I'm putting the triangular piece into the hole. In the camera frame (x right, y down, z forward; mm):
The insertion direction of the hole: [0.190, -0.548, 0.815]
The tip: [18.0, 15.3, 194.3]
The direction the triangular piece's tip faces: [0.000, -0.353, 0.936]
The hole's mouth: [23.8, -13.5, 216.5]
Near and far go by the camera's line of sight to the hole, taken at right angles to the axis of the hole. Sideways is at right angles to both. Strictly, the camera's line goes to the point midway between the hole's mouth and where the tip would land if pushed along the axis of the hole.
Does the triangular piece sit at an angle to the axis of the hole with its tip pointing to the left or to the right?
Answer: left

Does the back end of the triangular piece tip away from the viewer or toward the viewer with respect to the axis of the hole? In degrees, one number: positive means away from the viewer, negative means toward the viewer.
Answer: -14.5

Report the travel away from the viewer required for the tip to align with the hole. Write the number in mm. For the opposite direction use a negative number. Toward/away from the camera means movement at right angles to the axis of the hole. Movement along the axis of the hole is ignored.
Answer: -11.4

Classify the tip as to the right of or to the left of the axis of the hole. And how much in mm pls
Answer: right, 2.0 mm
